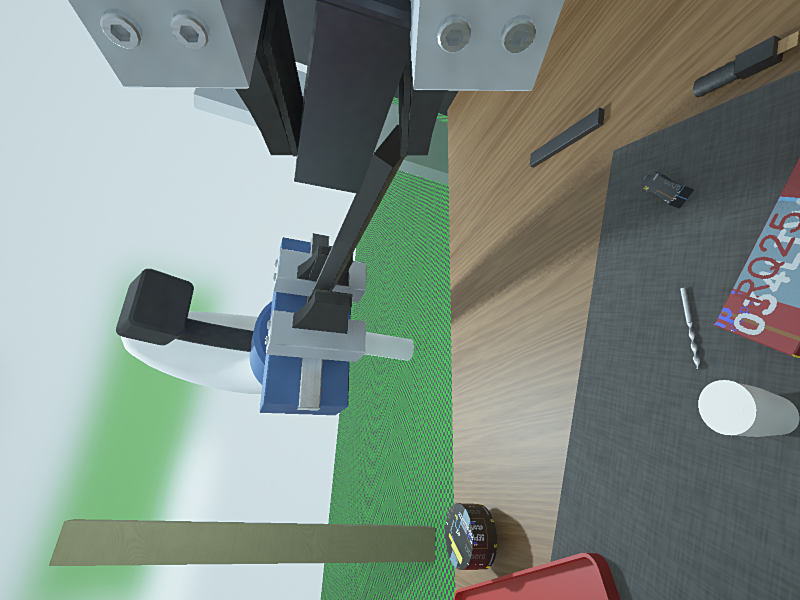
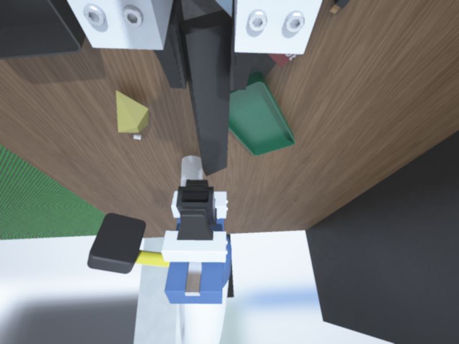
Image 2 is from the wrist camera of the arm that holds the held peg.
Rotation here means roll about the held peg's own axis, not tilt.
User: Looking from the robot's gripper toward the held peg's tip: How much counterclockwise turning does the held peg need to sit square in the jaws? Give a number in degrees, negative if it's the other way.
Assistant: -28
